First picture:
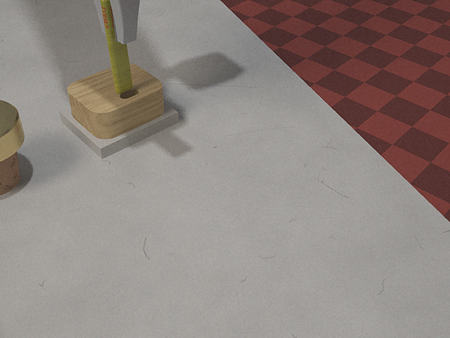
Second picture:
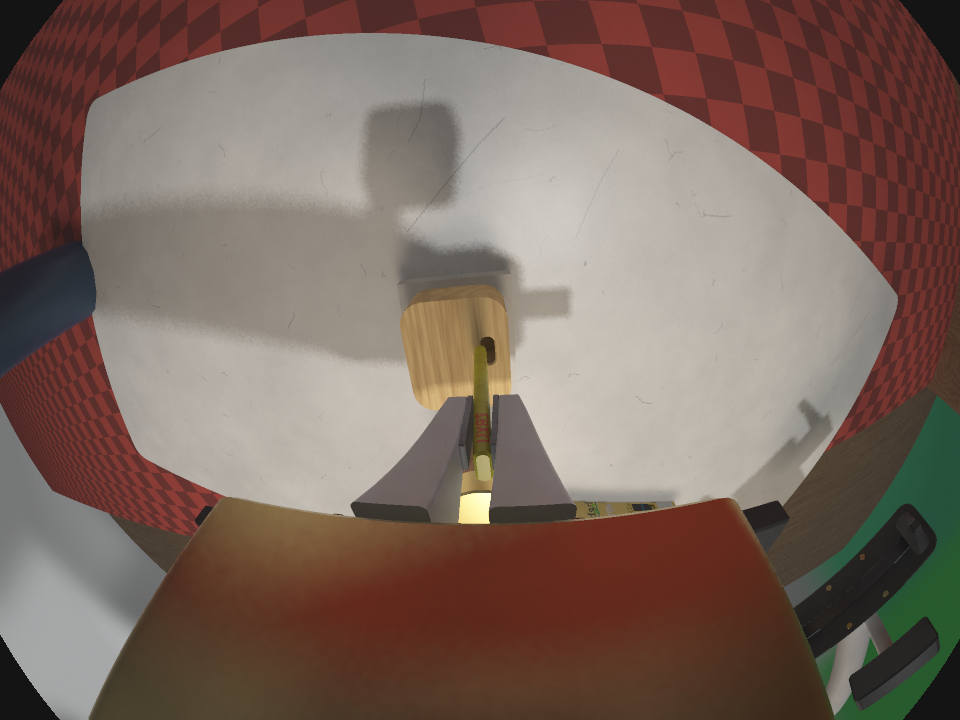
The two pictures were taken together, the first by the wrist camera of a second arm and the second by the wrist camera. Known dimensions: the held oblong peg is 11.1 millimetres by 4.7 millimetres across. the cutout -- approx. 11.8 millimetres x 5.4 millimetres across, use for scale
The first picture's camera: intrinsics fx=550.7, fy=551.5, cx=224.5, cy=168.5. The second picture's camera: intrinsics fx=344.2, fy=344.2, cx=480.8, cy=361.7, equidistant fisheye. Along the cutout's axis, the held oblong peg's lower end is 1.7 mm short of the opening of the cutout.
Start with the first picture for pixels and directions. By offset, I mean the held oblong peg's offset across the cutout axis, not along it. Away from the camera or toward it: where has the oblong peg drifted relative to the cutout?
Away from it

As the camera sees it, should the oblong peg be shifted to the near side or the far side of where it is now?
the near side

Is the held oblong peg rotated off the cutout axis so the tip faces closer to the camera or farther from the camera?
farther

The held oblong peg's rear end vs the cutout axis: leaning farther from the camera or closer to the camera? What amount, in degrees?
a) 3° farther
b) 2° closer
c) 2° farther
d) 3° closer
b

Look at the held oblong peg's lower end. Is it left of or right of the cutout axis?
left

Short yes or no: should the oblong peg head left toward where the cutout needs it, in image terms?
No
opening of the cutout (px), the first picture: (129, 93)
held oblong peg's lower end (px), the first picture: (124, 90)
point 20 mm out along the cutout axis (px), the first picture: (126, 63)
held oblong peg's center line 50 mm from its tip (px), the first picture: (111, 9)
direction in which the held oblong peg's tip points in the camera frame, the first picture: [0.01, 0.74, 0.68]
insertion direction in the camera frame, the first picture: [-0.01, 0.76, 0.65]
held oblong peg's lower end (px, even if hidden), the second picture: (480, 357)
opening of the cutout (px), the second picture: (488, 350)
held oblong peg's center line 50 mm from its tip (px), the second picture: (483, 448)
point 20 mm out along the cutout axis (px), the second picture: (489, 376)
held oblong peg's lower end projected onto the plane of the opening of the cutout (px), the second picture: (480, 355)
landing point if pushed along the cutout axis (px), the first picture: (124, 92)

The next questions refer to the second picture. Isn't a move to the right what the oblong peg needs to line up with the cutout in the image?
Yes
